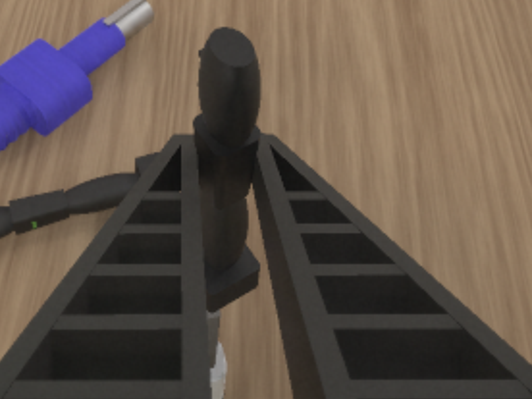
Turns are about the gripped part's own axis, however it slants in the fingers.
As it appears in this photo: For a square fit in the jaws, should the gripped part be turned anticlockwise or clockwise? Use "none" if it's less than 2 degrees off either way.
clockwise
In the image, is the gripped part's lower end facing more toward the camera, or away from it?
away
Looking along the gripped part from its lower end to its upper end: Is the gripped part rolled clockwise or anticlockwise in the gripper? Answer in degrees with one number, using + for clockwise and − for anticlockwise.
30
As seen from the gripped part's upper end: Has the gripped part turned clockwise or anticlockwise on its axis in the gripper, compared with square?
anticlockwise
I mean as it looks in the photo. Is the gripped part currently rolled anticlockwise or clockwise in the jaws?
anticlockwise
